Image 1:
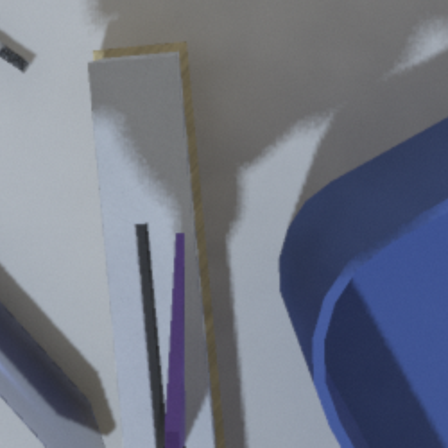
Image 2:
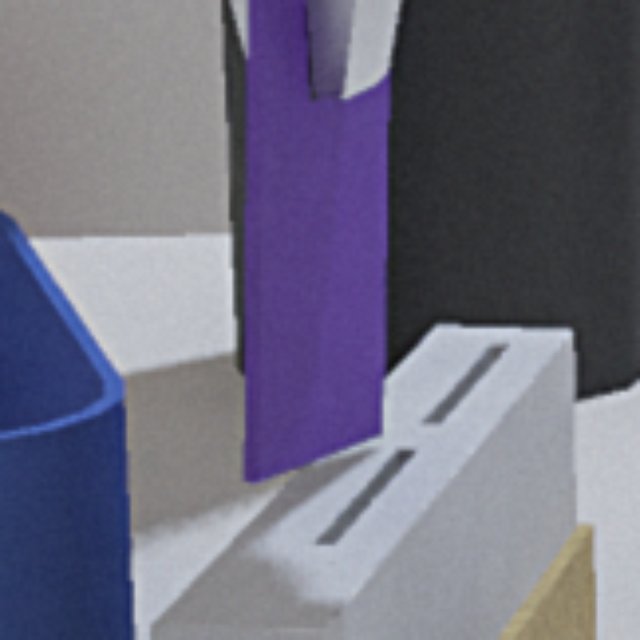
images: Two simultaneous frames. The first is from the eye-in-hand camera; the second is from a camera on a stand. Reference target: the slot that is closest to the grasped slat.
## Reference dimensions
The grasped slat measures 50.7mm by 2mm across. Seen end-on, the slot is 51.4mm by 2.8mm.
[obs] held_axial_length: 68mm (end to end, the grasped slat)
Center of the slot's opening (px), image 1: (151, 336)
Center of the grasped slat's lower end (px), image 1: (180, 343)
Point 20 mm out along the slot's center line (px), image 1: (147, 376)
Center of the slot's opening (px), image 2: (366, 494)
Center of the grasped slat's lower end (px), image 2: (316, 458)
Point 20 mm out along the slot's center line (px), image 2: (361, 344)
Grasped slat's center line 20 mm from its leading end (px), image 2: (318, 305)
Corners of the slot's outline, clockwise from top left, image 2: (397, 447), (418, 448), (332, 545), (310, 544)
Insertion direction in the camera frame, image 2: [-0.01, 0.95, 0.31]
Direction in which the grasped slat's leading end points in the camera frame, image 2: [-0.04, 0.98, 0.20]
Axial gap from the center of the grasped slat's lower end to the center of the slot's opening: 5 mm
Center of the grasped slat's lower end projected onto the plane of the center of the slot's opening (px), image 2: (317, 492)
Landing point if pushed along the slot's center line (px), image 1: (180, 334)
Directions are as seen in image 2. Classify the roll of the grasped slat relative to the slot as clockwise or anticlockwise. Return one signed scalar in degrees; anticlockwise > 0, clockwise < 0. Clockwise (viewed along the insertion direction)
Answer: -5
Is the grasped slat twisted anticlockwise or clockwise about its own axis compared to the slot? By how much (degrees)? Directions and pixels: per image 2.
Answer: 5° clockwise
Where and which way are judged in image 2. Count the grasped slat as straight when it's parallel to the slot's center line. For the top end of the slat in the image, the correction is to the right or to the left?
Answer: left
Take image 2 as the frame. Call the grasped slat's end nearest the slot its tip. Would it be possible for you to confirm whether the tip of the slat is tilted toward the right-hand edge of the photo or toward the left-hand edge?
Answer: It is tilted toward the left-hand edge.
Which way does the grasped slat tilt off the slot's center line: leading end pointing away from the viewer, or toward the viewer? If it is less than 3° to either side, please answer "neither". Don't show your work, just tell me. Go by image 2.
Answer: Toward
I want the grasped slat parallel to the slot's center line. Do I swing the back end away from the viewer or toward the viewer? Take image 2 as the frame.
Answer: Toward
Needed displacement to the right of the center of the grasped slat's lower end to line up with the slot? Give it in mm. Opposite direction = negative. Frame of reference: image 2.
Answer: 6
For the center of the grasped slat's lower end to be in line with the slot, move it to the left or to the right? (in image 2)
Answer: Right
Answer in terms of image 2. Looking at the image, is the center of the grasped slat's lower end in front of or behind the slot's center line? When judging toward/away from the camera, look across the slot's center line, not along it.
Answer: Behind
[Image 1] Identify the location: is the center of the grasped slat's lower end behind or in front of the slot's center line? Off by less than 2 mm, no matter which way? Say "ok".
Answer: ok
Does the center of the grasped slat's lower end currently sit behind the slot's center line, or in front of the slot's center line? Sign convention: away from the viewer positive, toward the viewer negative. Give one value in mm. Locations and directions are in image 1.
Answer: -1
